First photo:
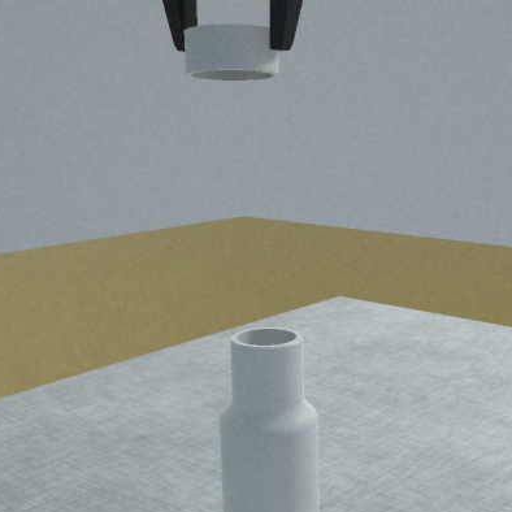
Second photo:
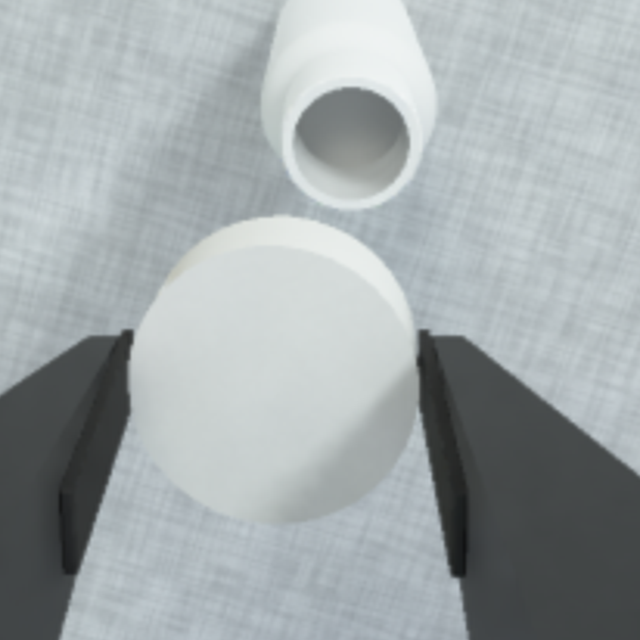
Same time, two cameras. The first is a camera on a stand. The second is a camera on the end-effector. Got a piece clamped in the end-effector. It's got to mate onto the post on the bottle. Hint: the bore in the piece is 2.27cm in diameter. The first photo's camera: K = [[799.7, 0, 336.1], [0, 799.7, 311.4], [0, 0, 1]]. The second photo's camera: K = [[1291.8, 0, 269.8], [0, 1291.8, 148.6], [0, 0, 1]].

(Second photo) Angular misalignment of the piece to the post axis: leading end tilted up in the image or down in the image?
down
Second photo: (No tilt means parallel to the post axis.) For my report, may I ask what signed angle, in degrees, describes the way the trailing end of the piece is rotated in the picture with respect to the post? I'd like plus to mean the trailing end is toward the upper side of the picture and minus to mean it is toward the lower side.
+5°
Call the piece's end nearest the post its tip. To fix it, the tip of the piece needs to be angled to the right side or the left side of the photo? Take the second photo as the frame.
It needs to be angled to the left side.
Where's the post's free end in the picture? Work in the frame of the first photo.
(266, 336)
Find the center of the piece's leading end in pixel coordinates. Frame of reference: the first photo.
(232, 75)
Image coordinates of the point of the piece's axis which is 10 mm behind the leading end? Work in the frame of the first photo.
(231, 37)
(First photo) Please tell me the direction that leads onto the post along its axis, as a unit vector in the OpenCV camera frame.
[0.00, 0.97, 0.25]
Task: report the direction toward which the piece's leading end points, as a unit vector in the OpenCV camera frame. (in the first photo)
[0.01, 0.99, 0.17]
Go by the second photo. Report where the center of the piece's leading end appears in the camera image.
(281, 345)
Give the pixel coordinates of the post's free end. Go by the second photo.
(351, 144)
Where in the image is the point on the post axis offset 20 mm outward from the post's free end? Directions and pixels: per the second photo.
(353, 180)
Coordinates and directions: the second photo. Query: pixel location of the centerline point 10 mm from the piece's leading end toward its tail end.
(273, 381)
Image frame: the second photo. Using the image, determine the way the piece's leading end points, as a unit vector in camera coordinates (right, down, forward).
[0.08, -0.17, 0.98]
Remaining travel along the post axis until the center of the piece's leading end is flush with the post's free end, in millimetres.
75 mm
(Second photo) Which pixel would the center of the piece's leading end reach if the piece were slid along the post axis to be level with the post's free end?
(298, 149)
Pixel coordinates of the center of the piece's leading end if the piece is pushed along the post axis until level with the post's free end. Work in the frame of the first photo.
(241, 334)
